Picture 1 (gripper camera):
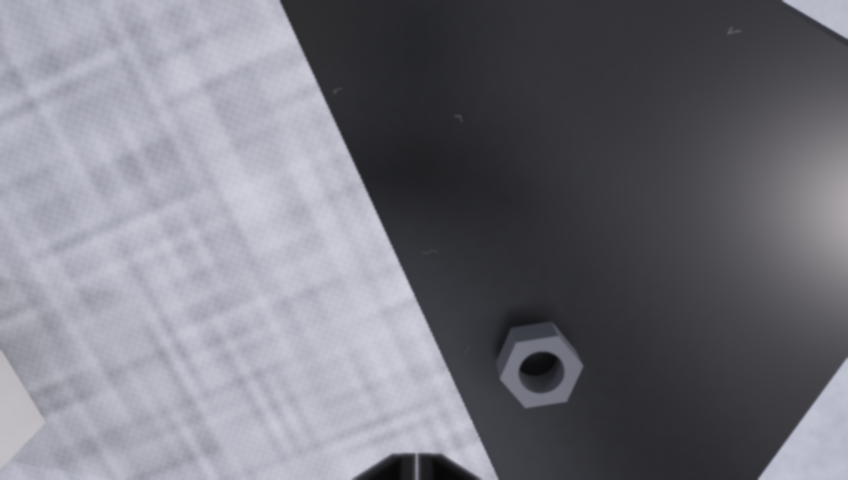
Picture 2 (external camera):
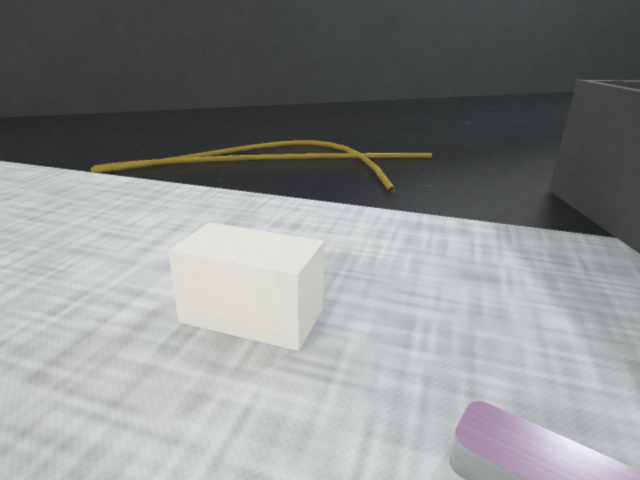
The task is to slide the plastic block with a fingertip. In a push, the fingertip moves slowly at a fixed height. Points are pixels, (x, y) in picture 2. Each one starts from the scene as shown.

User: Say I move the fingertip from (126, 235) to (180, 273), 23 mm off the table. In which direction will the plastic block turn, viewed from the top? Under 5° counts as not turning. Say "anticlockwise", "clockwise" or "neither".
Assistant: anticlockwise

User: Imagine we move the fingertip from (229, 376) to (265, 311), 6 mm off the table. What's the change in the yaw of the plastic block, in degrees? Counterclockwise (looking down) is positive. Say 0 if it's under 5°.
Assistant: 49
